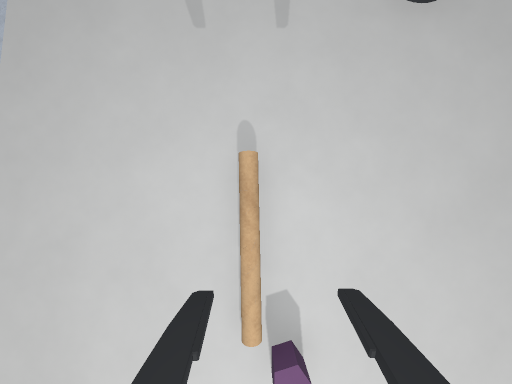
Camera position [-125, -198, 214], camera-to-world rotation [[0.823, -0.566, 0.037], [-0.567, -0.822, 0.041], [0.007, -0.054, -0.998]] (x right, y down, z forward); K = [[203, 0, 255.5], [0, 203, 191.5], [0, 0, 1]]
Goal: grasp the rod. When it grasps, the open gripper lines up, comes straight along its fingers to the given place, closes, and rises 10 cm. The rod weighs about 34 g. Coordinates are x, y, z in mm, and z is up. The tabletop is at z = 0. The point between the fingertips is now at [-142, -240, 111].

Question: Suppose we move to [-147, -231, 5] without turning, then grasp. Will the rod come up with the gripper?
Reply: Yes

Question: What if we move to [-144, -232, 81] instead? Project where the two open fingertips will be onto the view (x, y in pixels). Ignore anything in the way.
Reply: [212, 263] and [307, 261]

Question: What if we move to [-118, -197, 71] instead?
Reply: [218, 196] and [305, 195]

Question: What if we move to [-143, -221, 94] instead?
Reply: [198, 252] and [303, 251]

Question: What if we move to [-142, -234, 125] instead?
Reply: [198, 294] and [341, 292]

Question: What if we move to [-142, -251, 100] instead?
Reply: [228, 300] and [340, 299]

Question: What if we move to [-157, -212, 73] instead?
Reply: [182, 246] and [271, 245]

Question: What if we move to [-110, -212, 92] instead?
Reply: [238, 208] and [339, 207]

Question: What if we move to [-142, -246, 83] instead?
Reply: [227, 281] and [324, 279]
